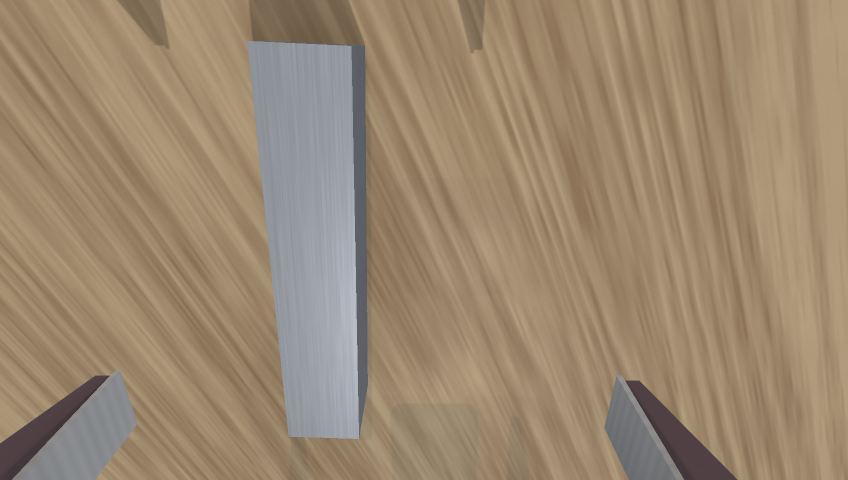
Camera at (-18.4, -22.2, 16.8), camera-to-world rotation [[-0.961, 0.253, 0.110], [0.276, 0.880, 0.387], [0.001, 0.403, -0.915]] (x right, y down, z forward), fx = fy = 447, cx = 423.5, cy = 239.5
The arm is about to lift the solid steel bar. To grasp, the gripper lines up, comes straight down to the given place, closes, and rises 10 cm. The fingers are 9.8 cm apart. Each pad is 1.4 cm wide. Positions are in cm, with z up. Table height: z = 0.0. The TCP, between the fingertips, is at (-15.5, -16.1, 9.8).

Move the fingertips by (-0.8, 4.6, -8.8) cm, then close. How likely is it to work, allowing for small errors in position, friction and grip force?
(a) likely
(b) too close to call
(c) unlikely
c
